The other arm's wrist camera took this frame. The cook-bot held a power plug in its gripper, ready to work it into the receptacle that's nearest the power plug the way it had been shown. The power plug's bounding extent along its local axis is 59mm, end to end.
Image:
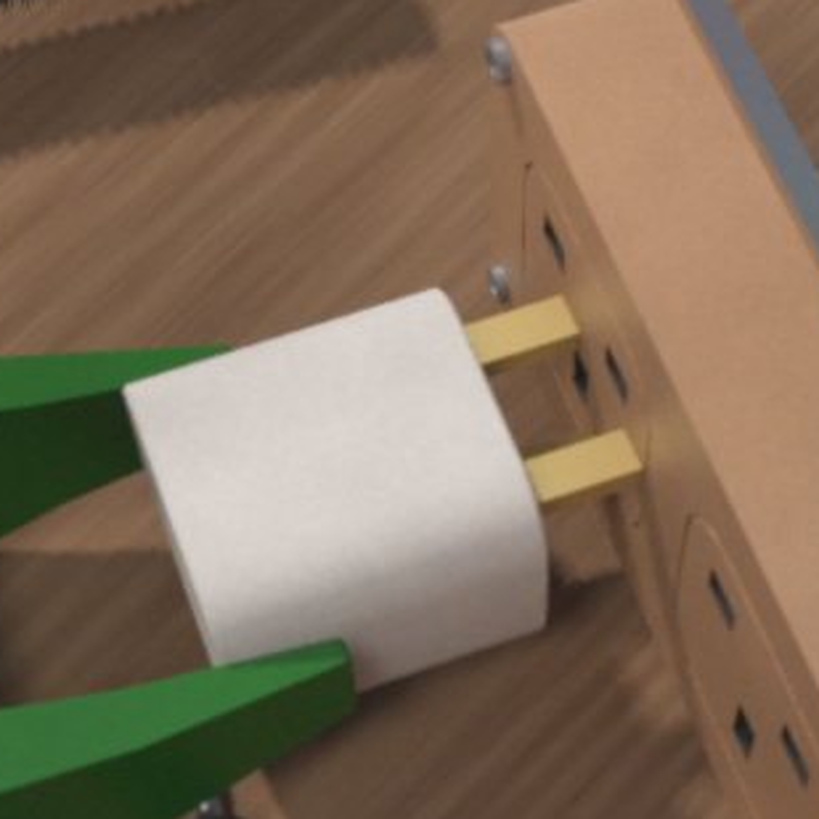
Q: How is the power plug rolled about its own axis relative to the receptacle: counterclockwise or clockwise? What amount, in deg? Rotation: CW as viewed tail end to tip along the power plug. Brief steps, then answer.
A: Across its tip, its midline runs from [562, 341] to [640, 510]
Matched to the receptacle, that would run from [562, 341] to [640, 510]
So it's rolled about 0°
Answer: 0°

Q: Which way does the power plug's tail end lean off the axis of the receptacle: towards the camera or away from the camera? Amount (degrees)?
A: 0°
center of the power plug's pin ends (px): [600, 424]
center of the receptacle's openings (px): [582, 348]
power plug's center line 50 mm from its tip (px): [248, 539]
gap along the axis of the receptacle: 0.2 mm
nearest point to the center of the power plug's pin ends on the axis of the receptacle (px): [581, 348]
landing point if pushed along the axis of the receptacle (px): [601, 424]
